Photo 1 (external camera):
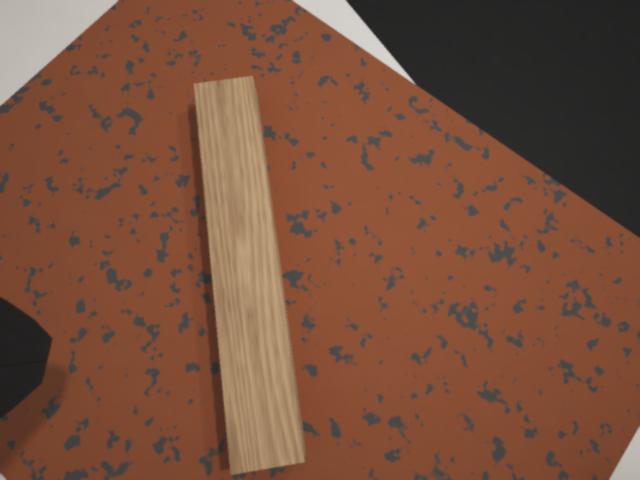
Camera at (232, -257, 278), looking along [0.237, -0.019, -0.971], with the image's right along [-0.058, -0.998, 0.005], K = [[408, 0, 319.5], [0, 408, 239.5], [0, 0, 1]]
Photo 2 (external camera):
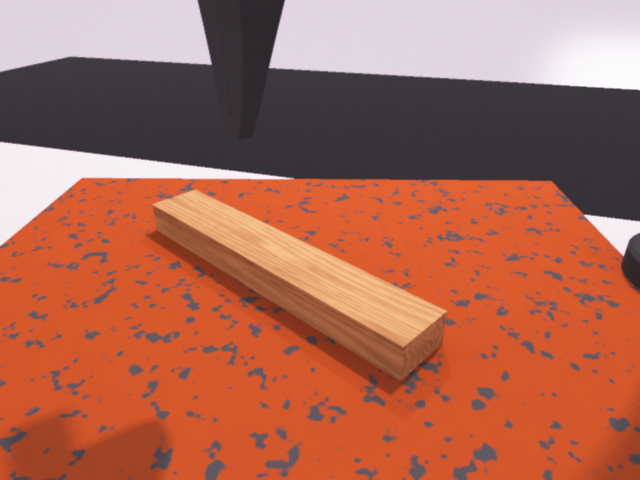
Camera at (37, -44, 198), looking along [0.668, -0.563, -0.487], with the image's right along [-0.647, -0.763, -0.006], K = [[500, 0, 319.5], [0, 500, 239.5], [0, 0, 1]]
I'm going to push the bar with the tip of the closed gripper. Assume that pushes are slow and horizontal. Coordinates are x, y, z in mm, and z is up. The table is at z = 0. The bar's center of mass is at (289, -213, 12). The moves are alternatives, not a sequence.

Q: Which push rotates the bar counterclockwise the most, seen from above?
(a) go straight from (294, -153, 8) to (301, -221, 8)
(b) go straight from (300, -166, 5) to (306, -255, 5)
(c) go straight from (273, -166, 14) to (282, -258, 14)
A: (c)

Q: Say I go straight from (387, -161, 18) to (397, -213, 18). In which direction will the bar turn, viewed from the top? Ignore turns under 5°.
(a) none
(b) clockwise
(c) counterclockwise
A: b

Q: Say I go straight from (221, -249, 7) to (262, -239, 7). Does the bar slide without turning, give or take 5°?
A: Yes

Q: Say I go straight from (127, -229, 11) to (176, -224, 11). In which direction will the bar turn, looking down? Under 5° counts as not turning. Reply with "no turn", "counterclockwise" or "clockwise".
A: no turn

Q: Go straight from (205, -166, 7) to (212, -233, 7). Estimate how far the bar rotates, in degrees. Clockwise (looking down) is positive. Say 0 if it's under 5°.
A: -17
